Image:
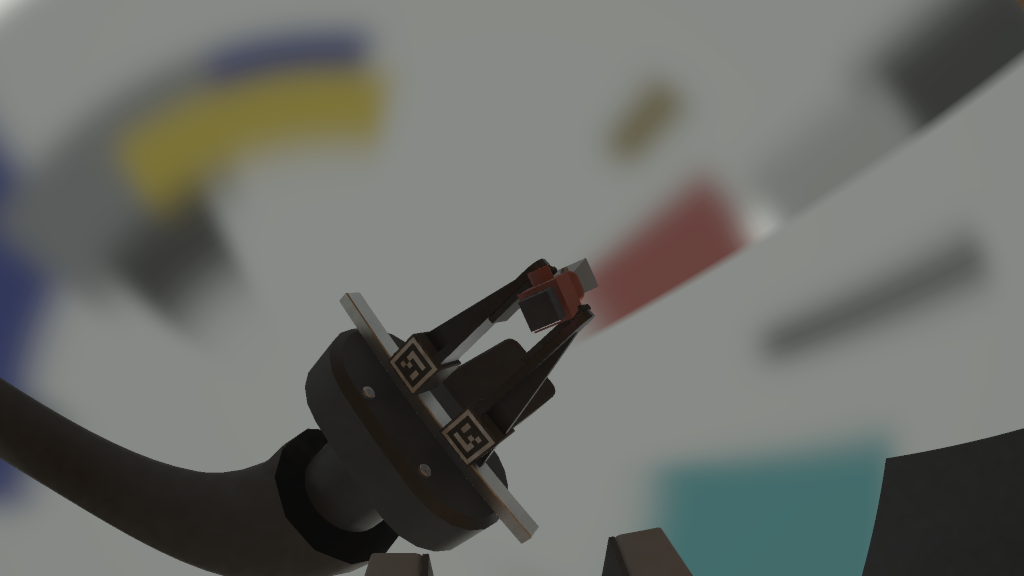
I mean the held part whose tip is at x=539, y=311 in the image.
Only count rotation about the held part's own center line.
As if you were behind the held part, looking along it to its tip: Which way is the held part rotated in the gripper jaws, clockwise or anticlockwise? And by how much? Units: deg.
anticlockwise, 20°

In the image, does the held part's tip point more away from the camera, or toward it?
toward

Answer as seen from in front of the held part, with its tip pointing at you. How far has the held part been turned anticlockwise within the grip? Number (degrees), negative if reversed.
-20

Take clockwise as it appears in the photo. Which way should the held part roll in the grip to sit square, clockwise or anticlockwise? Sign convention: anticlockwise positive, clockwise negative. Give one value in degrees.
+20
